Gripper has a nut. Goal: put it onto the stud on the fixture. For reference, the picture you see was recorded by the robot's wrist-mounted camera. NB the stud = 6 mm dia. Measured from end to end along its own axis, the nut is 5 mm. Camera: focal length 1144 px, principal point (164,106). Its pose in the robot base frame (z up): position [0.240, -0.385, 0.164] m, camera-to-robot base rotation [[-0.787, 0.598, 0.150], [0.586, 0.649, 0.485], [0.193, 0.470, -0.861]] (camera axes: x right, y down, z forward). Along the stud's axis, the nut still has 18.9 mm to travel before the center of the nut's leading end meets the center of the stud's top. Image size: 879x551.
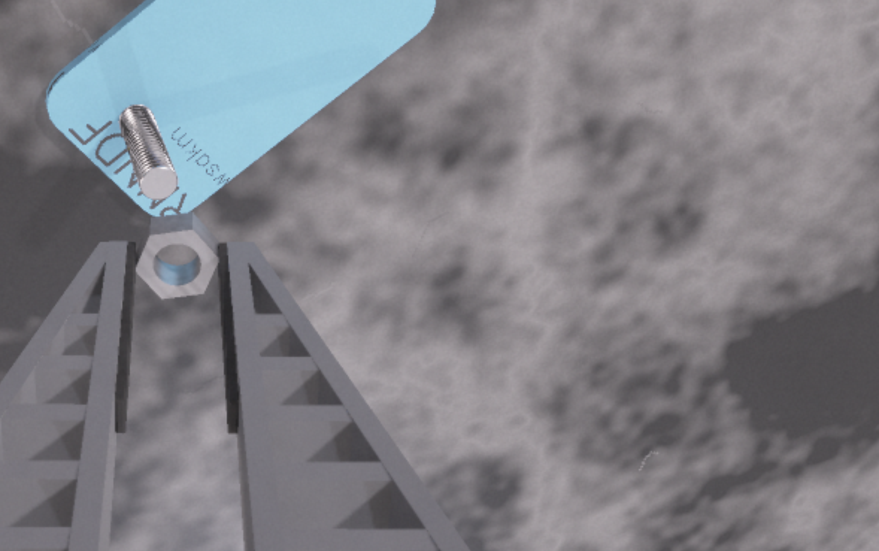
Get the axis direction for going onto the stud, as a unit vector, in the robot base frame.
[0.00, 0.00, -1.00]
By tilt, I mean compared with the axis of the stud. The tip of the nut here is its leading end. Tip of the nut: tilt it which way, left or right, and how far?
10° to the left
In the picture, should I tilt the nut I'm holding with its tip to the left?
Yes
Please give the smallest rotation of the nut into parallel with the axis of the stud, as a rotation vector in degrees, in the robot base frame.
[-12, -6, 0]
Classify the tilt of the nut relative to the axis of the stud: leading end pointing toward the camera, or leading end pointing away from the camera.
away
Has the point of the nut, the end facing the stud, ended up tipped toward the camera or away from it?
Away from it
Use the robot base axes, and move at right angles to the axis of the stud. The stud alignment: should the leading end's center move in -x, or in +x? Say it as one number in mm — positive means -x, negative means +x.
0
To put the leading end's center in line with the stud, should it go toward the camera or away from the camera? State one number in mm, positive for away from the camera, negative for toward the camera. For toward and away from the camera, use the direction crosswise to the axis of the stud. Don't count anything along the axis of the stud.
3
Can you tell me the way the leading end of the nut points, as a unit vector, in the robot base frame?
[-0.10, 0.20, -0.97]
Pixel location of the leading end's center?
(177,245)
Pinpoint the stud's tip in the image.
(159,184)
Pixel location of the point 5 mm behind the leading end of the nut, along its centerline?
(177,264)
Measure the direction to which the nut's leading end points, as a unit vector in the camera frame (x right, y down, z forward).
[0.01, -0.39, 0.92]
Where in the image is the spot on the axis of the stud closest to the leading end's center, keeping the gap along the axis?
(185,258)
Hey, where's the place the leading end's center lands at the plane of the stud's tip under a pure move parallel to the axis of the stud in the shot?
(151,171)
